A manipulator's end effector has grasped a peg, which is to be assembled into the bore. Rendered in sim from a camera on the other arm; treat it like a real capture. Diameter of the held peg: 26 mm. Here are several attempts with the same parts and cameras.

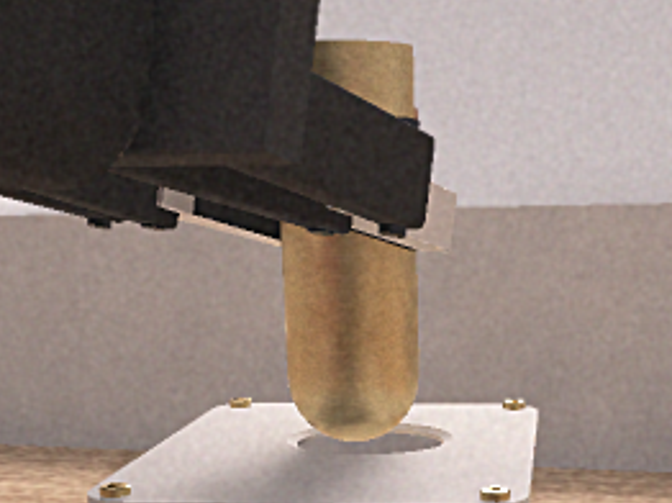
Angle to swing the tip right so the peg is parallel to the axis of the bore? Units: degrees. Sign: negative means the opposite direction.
0

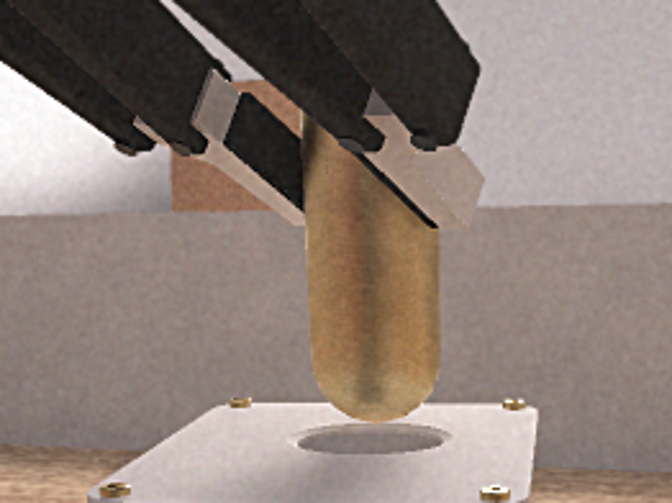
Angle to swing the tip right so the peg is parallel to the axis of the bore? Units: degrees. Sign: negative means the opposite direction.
0
